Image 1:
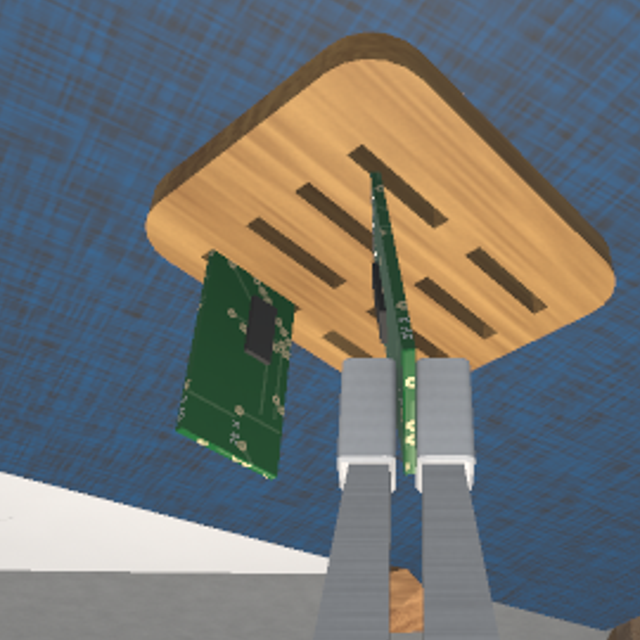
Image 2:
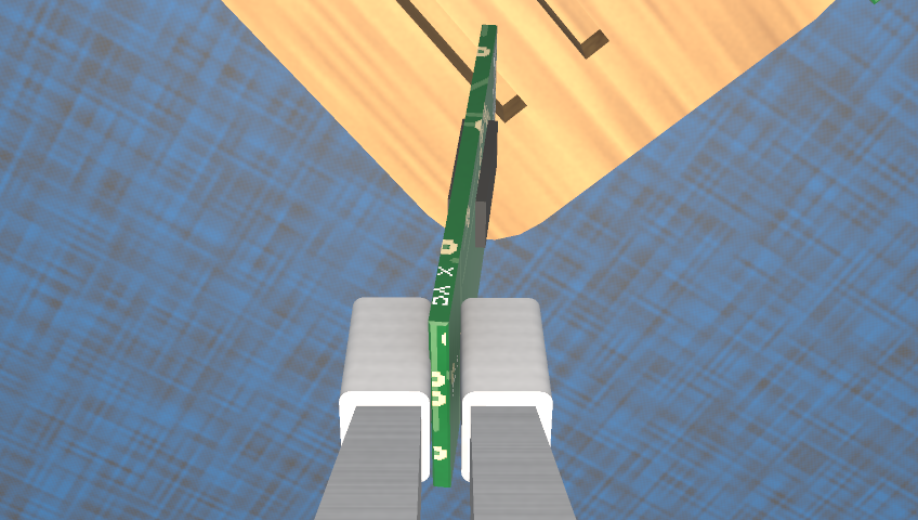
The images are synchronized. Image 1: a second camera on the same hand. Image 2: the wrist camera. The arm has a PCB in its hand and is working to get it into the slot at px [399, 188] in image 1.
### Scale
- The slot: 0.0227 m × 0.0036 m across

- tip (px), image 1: (377,229)
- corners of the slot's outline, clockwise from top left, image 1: (346,155), (362,144), (449,220), (433,229)
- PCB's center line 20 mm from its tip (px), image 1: (390,301)
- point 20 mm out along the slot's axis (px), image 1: (399,275)
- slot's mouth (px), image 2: (456,46)
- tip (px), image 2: (488,106)
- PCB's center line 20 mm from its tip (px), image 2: (469,222)
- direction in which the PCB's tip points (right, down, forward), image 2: [0.11, -0.67, 0.74]
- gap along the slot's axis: 1.3 cm
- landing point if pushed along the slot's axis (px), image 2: (485,68)
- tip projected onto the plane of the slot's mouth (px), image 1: (379,176)
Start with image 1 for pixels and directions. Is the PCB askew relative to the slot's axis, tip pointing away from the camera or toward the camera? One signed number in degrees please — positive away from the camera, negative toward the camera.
+14
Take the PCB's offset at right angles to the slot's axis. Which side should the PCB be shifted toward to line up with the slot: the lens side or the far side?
the far side
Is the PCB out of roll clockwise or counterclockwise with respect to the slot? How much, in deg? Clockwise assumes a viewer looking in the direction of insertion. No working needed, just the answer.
41° clockwise
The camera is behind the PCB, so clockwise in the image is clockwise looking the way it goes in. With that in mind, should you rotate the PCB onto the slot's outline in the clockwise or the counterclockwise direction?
Rotate it in the counterclockwise direction.
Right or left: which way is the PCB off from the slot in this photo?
It's off to the left.
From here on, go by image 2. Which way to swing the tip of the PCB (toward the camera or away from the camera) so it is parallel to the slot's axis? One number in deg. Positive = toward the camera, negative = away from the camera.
-13
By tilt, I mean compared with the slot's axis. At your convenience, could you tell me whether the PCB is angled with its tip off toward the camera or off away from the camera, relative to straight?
Toward
